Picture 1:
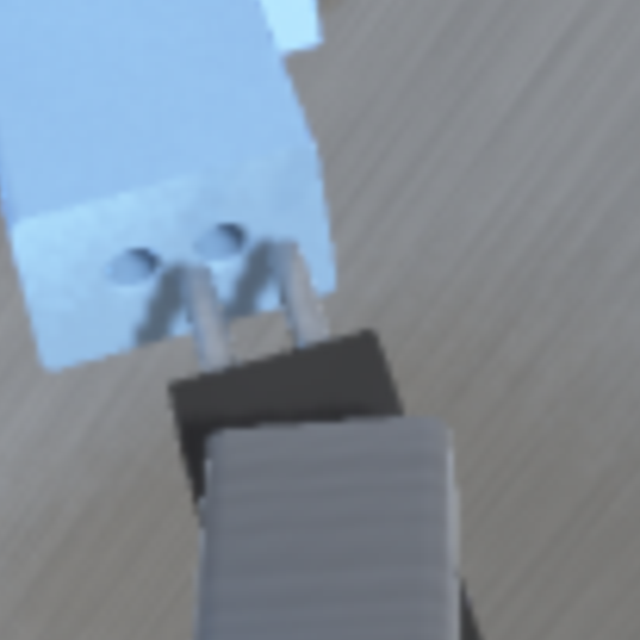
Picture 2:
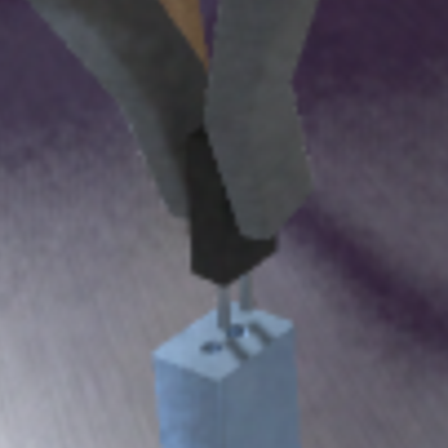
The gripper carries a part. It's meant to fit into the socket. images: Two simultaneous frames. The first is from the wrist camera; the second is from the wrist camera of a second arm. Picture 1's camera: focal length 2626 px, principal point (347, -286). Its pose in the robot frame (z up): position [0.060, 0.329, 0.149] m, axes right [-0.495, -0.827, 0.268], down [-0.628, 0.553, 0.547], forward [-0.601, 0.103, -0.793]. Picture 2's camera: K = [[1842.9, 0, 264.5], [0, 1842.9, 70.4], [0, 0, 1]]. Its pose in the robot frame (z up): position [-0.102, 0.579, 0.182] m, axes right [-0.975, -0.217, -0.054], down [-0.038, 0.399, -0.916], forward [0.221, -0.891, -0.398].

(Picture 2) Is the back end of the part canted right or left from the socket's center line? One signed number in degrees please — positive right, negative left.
+2
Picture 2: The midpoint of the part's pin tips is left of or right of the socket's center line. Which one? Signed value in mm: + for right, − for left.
+2
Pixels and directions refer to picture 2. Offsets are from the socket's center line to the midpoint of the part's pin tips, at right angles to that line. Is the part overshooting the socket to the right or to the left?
right
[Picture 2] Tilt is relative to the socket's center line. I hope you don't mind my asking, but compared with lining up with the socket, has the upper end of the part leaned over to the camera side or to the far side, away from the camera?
Camera side
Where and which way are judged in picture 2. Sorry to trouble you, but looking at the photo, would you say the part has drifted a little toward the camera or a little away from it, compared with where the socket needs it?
away
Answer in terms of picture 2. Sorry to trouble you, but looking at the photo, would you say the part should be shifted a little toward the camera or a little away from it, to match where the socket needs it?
toward
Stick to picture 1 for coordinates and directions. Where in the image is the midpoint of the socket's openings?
(178, 258)
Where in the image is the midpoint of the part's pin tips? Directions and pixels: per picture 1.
(238, 262)
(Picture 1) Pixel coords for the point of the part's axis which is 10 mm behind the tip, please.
(282, 407)
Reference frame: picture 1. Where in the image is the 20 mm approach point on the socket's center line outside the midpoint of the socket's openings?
(265, 546)
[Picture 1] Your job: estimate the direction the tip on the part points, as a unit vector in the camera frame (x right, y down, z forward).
[-0.26, -0.60, 0.76]
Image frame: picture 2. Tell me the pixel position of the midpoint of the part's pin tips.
(235, 317)
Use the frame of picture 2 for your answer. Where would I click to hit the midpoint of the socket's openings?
(223, 338)
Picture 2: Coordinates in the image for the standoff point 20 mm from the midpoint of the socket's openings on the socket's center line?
(214, 210)
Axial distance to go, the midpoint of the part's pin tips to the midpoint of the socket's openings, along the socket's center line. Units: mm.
2 mm
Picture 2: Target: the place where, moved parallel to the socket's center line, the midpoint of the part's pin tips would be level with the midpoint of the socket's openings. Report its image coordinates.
(236, 328)
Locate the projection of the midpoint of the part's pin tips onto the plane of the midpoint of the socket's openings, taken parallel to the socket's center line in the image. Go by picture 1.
(231, 240)
